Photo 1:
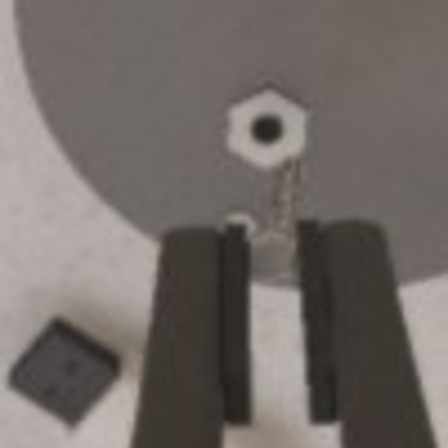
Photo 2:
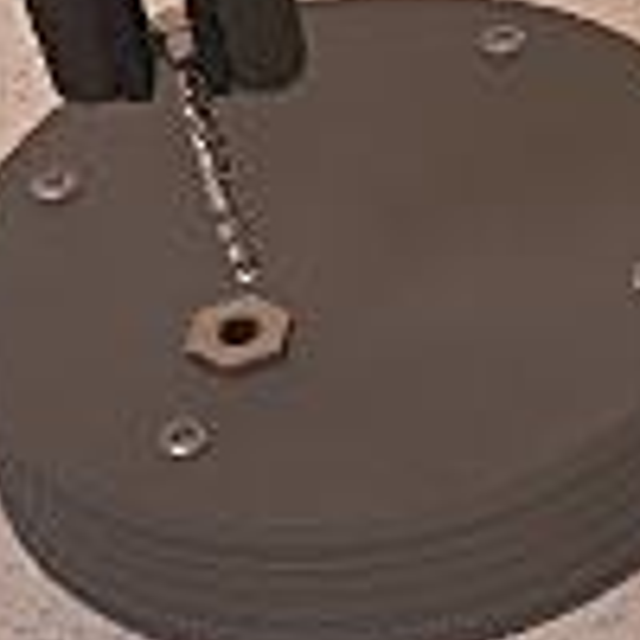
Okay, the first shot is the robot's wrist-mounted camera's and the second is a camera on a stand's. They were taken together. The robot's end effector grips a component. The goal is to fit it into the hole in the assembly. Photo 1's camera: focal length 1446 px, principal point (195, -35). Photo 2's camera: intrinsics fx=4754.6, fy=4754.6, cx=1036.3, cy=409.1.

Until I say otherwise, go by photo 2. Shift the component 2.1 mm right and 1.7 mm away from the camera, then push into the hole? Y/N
No. That move goes the wrong way. Tilt the component's back end 4.0° right and 9.8° towards the camera, pivoting on its tip. Move the component 2.1 mm left and 1.7 mm away from the camera. Then guide it straight in.

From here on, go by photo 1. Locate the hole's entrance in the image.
(267, 129)

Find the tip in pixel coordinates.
(290, 168)

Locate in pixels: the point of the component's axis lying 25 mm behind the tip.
(273, 247)

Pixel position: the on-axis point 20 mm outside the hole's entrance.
(272, 208)

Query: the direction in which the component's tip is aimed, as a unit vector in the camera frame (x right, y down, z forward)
[0.13, -0.18, 0.97]

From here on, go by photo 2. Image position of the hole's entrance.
(238, 330)

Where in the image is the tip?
(248, 272)

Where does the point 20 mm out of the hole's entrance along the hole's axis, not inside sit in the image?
(203, 170)

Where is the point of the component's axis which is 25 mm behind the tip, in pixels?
(179, 44)

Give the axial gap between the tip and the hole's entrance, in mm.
8.3 mm

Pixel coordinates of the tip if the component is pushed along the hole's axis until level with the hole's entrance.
(262, 337)

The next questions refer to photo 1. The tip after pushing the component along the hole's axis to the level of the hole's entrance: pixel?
(287, 137)
